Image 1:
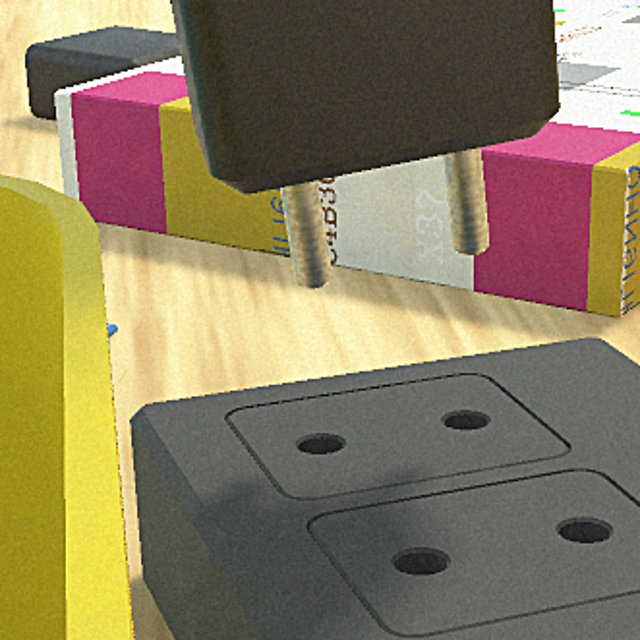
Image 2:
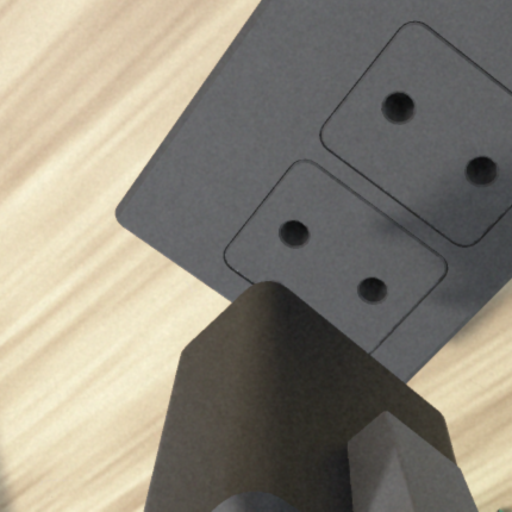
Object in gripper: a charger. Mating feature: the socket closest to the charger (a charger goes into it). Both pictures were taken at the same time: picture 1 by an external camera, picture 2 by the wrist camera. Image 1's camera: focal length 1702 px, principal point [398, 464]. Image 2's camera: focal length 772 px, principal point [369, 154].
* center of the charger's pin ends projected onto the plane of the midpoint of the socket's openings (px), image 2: [333, 262]
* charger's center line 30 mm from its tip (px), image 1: [361, 16]
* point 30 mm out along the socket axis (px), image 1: [391, 192]
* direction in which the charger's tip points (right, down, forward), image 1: [0.11, 0.82, 0.56]
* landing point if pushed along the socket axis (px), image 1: [395, 431]
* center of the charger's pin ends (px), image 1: [393, 265]
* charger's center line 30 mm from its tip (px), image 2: [319, 452]
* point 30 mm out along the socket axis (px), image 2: [305, 355]
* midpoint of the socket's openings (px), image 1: [394, 431]
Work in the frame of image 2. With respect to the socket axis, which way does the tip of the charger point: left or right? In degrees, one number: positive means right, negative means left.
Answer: -11
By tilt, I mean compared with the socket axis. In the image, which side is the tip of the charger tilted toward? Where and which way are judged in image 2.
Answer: Left
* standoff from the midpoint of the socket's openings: 21.2 mm
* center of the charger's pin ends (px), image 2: [314, 323]
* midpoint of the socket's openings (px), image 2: [334, 262]
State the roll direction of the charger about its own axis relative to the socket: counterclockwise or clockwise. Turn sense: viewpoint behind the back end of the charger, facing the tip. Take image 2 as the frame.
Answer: clockwise
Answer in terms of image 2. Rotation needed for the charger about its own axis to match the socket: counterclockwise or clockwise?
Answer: counterclockwise
